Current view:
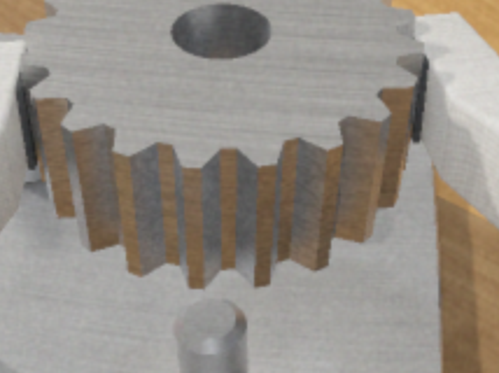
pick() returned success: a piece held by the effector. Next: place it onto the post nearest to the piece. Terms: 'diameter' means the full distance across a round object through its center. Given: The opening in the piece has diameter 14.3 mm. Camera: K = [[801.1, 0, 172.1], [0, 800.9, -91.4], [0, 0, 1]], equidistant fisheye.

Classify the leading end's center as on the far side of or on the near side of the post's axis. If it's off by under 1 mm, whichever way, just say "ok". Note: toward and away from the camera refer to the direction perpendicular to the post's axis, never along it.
Far side

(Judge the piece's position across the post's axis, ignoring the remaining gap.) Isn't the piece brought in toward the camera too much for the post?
No

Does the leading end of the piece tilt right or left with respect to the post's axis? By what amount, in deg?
2° left

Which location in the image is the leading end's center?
[222, 148]

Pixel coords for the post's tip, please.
[209, 318]

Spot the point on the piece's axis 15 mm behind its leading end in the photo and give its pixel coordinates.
[222, 71]

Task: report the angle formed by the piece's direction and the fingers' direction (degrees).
84

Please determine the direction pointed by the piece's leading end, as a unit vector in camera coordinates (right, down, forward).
[0.04, 0.91, 0.42]

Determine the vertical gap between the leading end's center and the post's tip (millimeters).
39.3

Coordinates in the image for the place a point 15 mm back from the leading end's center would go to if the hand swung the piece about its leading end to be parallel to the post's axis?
[217, 71]

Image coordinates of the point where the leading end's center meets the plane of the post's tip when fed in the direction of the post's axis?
[232, 299]
